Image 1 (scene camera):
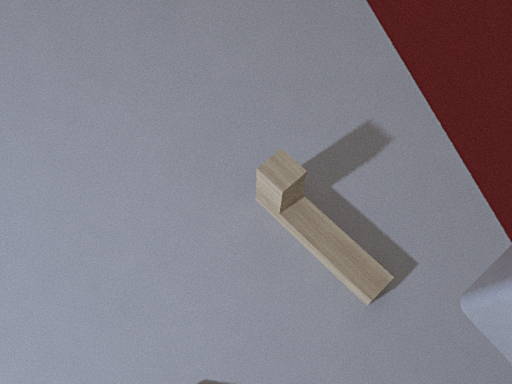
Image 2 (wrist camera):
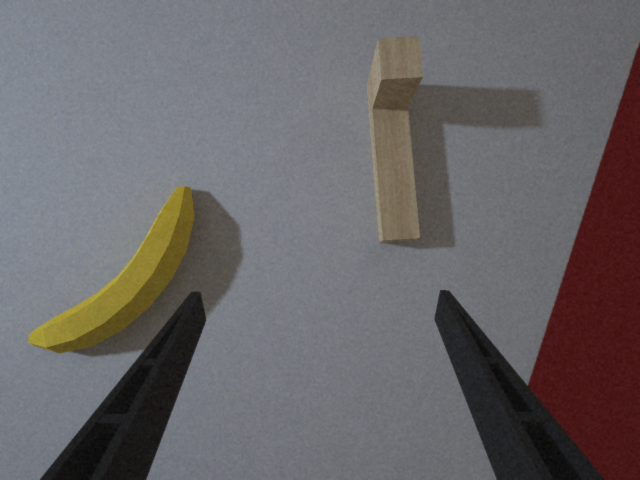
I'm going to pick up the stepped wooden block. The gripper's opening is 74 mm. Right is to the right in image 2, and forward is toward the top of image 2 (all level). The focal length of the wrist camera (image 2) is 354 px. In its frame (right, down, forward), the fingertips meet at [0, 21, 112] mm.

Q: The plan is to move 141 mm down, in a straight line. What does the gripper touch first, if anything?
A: Nothing

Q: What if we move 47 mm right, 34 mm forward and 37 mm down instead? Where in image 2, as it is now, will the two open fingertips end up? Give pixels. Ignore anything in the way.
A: [342, 219] and [514, 218]

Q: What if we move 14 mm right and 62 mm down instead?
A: [273, 296] and [423, 295]

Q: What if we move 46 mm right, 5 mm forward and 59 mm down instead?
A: [338, 285] and [490, 284]
